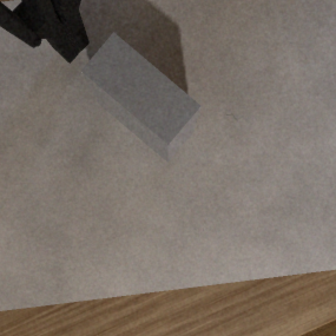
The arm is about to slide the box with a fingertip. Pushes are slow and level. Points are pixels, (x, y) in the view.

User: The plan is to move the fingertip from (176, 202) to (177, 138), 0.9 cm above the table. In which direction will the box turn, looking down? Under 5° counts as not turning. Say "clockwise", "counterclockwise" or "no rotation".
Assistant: counterclockwise
